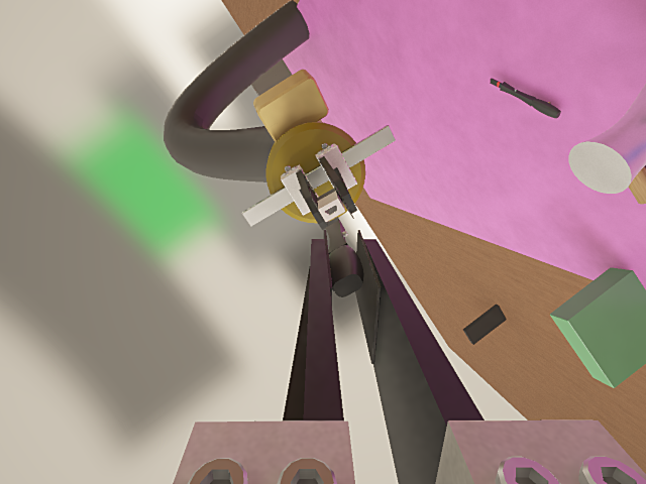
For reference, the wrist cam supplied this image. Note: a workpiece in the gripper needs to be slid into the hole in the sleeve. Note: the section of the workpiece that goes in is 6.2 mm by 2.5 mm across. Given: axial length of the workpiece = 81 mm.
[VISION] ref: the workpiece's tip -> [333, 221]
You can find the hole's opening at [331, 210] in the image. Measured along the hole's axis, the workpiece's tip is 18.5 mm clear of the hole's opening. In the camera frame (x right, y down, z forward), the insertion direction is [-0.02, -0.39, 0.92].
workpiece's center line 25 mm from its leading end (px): [336, 234]
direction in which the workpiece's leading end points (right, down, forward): [0.00, -0.27, 0.96]
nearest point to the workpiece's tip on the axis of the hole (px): [334, 222]
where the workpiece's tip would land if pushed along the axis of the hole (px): [331, 210]

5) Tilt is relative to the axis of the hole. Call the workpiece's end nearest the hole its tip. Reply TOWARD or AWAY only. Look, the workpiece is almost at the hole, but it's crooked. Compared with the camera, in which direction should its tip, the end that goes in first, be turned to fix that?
TOWARD

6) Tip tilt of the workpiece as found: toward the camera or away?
As found, the tip is tilted 7° away from the camera.

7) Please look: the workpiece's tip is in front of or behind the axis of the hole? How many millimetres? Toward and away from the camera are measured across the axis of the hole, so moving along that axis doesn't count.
0 mm
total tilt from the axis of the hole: 7°
